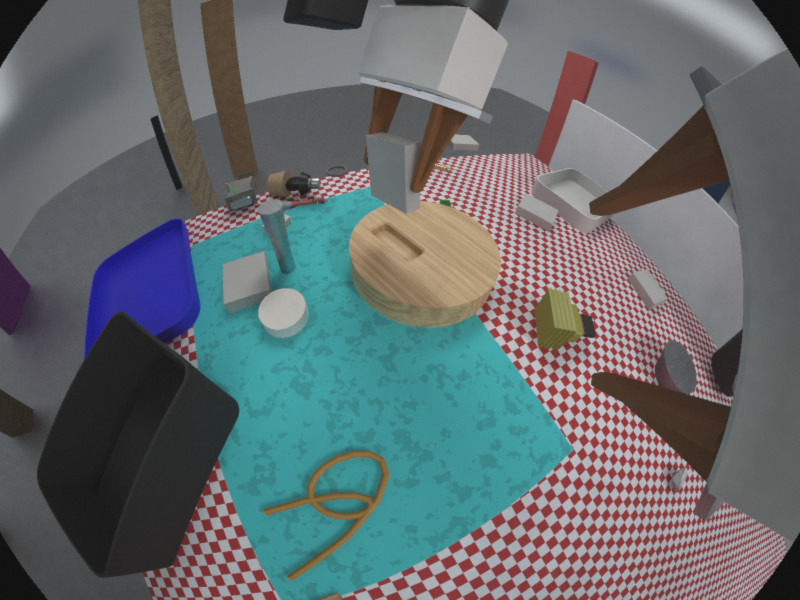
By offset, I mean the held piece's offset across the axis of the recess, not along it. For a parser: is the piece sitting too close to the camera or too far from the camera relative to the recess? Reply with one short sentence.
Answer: It is too close to the camera.

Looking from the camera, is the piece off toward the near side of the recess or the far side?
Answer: Near side

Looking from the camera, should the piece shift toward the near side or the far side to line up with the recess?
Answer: Far side

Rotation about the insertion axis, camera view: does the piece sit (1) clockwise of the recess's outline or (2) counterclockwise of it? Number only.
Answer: 1

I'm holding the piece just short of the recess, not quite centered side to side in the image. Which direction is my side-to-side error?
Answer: Leftward.

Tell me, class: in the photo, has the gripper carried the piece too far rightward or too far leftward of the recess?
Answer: It has carried it too far leftward.

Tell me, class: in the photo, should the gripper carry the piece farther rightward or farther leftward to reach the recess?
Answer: It should carry it farther rightward.

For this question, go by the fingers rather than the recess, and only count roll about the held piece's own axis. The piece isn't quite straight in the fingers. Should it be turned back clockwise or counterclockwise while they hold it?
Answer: It should be turned back counterclockwise, 3 degrees.

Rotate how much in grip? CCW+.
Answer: +3°

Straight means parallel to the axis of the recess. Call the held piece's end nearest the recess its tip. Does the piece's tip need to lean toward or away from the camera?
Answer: It needs to lean away from the camera.

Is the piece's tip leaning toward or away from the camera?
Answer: It's leaning toward the camera.

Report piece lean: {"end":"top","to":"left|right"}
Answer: {"end":"top","to":"left"}
